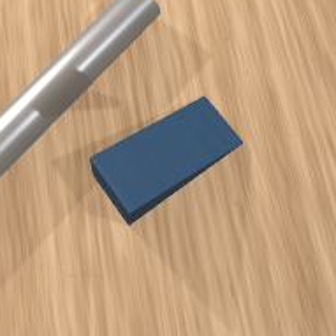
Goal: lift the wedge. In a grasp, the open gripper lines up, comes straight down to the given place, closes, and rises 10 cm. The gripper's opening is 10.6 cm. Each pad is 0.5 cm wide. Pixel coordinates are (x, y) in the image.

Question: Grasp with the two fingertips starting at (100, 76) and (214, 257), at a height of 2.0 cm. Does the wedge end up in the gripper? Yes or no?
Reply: Yes
